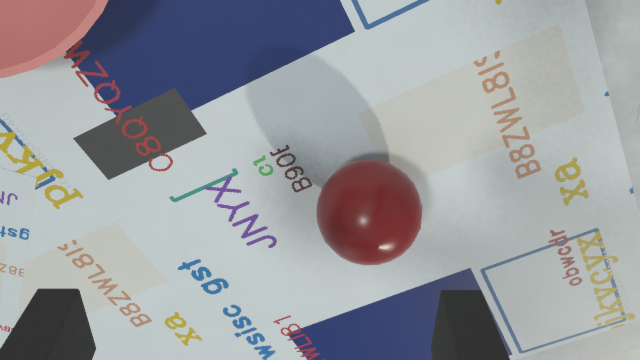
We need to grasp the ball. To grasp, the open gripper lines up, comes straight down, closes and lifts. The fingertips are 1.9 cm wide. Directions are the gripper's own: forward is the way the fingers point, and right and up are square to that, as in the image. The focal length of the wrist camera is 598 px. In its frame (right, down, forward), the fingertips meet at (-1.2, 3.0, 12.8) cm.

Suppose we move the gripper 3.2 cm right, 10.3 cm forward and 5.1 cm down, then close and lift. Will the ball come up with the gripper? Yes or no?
Yes
